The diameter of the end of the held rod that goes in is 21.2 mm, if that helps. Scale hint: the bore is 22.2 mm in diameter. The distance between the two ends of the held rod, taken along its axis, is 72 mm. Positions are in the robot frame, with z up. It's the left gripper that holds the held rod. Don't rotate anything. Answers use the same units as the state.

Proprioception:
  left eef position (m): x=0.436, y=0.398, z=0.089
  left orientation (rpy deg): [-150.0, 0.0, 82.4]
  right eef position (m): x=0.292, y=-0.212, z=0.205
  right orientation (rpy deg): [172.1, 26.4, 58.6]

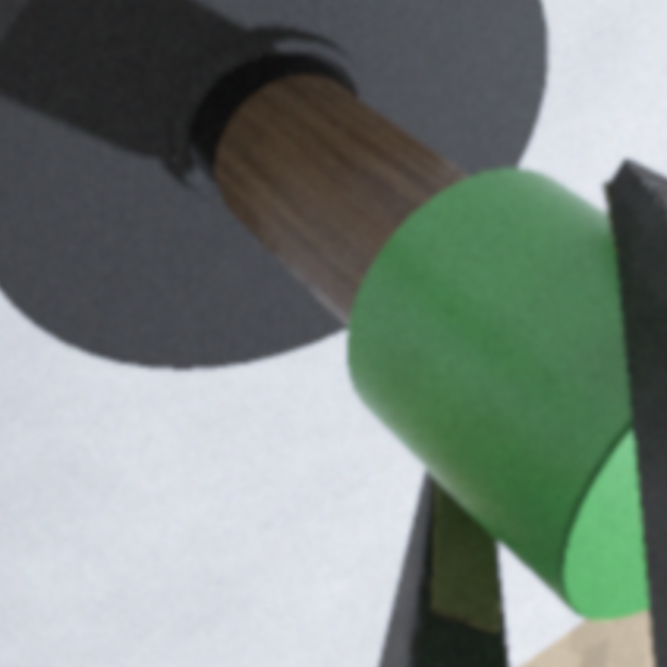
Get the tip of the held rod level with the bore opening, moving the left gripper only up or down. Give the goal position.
x=0.436, y=0.398, z=0.084
